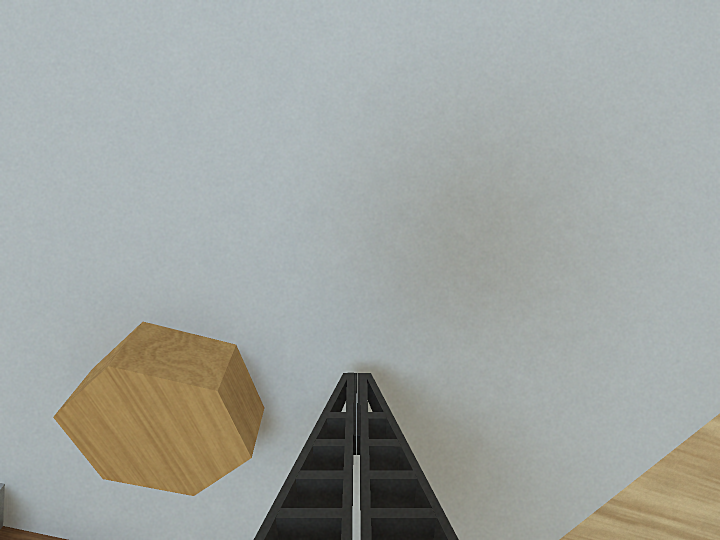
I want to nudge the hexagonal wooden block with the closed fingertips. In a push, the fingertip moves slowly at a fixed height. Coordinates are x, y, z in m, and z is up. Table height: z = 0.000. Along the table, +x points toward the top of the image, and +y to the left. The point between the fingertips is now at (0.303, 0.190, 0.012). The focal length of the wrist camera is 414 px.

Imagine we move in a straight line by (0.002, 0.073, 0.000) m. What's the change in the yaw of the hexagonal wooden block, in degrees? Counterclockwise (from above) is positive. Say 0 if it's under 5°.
31

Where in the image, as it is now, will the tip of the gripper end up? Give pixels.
(159, 378)

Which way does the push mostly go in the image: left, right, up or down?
left

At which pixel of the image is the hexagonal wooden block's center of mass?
(169, 412)
